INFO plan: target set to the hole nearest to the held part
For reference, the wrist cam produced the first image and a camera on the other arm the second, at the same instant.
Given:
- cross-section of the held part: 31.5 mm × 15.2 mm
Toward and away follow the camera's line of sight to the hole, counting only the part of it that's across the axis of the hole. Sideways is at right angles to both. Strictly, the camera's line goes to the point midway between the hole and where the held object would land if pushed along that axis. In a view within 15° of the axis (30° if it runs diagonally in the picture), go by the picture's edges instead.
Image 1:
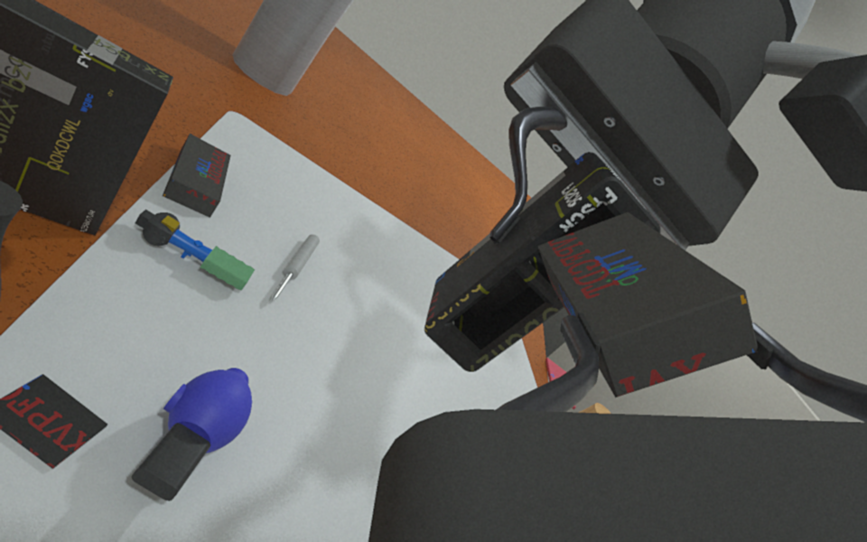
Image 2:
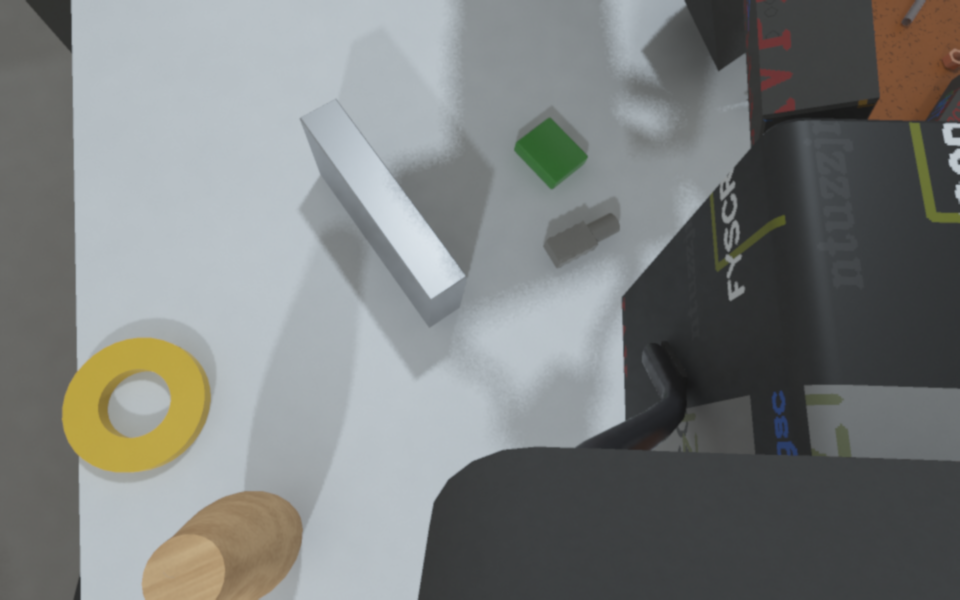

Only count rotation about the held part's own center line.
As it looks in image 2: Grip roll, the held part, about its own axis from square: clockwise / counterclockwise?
Clockwise
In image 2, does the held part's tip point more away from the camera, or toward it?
Toward
